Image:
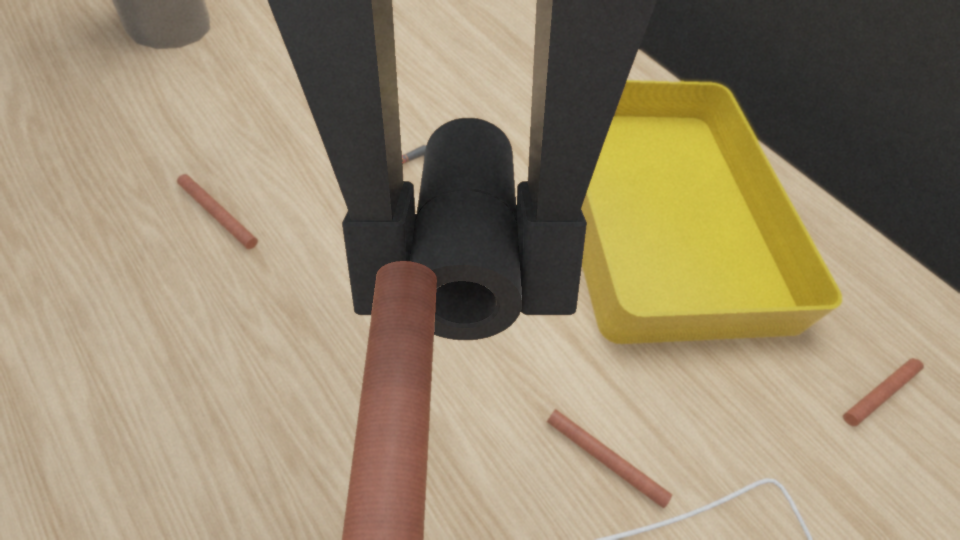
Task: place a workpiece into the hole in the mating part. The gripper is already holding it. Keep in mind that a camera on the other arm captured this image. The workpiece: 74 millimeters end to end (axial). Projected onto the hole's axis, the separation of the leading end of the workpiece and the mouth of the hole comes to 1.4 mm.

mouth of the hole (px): (463, 305)
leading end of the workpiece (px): (406, 279)
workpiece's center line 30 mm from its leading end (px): (387, 488)
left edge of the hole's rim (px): (430, 303)
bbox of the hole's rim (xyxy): [430, 283, 496, 326]
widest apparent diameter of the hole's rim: 66 px
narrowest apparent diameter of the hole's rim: 42 px
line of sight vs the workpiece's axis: 56 degrees
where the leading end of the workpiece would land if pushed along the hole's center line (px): (407, 272)
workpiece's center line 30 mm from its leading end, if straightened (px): (379, 476)
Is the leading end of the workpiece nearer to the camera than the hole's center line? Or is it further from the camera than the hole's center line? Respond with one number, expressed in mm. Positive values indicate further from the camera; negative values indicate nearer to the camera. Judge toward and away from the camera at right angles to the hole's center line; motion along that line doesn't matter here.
-6.8
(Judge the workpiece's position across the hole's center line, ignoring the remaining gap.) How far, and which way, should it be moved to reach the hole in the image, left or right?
9.1 mm right
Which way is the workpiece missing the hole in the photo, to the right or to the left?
It's missing it to the left.
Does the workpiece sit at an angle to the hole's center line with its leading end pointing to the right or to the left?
left
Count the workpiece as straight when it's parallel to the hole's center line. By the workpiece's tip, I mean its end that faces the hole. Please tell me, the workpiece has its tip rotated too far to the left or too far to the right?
Too far to the left.
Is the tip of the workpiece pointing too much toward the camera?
Yes
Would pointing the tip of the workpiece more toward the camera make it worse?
Yes
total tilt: 8 degrees
